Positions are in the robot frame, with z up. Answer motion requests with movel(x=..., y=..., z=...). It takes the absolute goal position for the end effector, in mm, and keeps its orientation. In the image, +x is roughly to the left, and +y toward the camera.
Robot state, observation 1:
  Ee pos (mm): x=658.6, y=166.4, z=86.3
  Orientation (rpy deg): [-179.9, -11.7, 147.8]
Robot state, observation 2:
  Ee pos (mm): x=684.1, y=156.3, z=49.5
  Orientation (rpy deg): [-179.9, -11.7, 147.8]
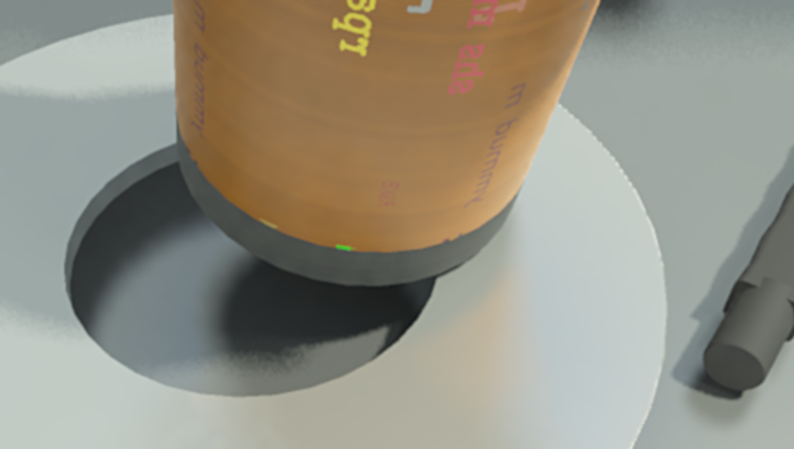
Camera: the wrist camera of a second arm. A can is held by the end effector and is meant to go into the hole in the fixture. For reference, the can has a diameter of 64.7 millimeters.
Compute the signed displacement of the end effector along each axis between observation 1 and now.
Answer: x=25.5, y=-10.1, z=-36.8
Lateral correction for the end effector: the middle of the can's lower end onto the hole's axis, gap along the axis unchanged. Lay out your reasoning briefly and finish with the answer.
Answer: Now at x=684.1, y=156.3, z=49.5
Move by x=17.3, y=19.6, z=0.0
x: 684.1 + 17.3 = 701.4
y: 156.3 + 19.6 = 175.9
z: 49.5 + 0.0 = 49.5
Answer: movel(x=701.4, y=175.9, z=49.5)
